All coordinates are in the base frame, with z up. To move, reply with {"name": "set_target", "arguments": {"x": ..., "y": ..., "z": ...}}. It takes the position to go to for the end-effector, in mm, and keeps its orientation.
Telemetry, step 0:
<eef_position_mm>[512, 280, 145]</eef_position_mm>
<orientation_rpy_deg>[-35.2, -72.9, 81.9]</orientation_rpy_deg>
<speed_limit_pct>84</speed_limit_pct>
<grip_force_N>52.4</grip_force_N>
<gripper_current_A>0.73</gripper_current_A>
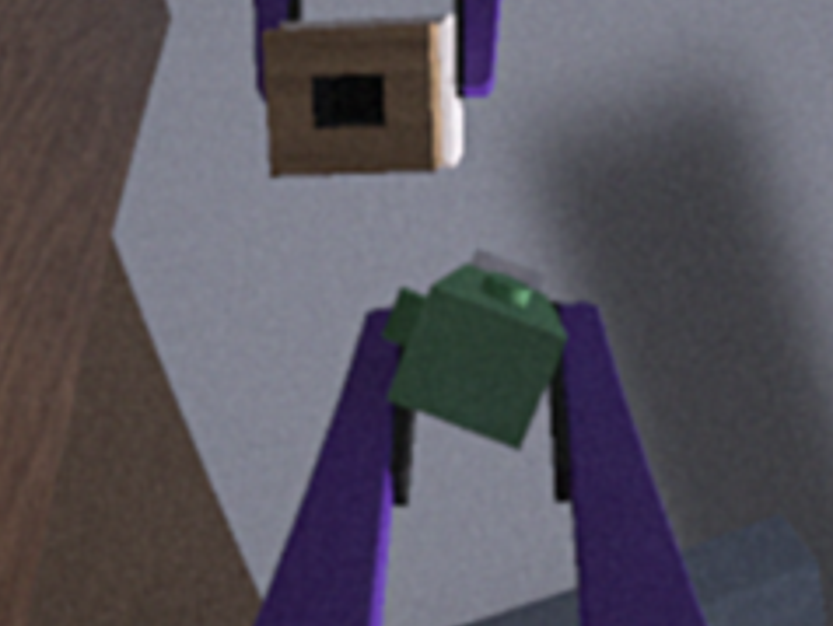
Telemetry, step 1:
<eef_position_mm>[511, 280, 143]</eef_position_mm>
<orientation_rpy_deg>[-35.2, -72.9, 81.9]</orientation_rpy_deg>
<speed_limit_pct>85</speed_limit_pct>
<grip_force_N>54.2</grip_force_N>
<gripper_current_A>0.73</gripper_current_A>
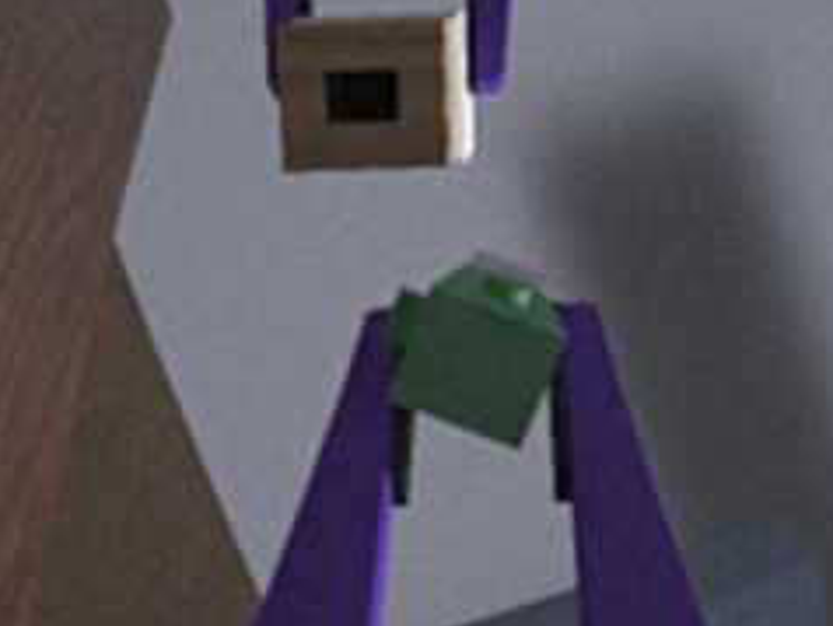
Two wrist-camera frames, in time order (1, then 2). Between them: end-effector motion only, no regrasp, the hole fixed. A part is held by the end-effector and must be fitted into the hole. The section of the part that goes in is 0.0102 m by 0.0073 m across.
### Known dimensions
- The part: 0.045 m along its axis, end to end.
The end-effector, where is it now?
[511, 280, 143]
